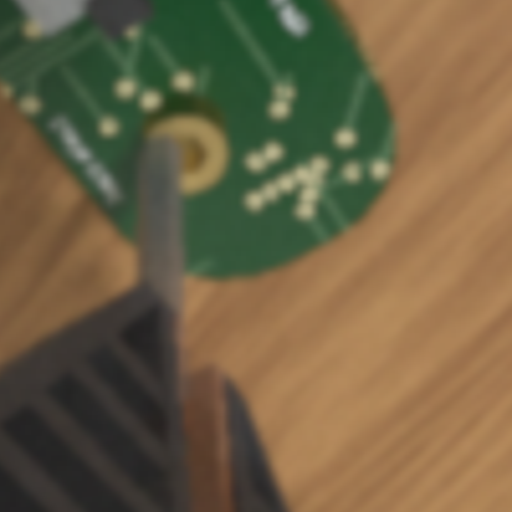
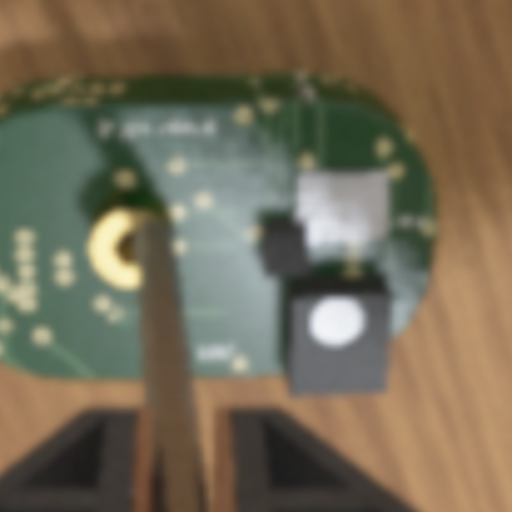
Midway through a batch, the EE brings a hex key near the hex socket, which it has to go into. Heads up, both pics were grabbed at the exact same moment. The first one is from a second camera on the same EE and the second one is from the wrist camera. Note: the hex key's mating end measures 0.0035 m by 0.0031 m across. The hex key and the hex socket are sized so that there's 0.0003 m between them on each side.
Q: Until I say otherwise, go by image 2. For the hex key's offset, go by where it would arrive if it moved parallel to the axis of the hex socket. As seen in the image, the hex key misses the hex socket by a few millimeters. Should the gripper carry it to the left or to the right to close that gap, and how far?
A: To the left, 2 mm
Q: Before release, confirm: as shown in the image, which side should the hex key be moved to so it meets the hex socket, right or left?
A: Left
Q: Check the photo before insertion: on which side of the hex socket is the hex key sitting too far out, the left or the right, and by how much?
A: The right, 2 mm
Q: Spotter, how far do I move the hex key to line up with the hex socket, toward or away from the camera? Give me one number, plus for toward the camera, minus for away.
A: -1 mm
